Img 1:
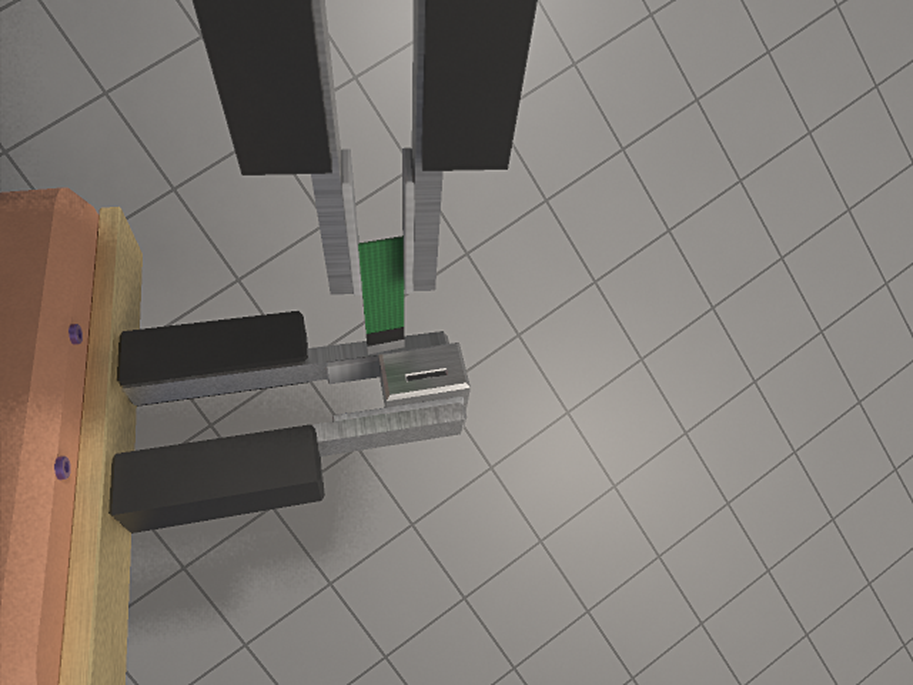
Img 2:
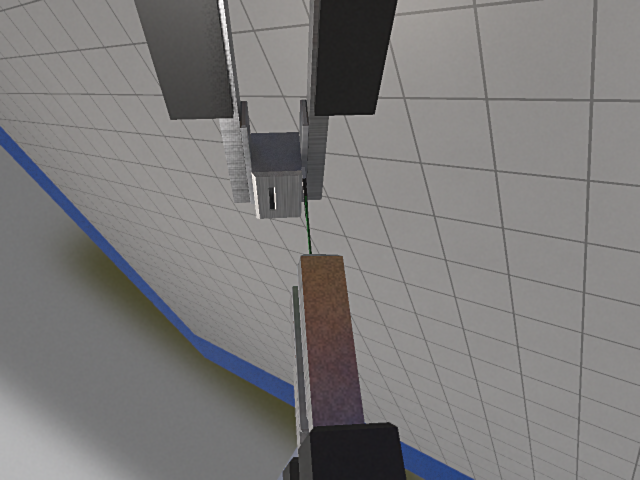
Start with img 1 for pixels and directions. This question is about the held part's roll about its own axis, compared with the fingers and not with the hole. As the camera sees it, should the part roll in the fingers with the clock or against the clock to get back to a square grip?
with the clock
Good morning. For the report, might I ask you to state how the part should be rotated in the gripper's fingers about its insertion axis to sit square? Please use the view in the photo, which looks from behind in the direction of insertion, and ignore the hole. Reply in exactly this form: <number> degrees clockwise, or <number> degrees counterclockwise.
10 degrees clockwise
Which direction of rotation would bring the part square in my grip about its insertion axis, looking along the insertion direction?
Clockwise
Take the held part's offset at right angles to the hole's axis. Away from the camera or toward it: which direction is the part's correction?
Toward the camera.
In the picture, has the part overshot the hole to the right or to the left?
It has overshot to the left.
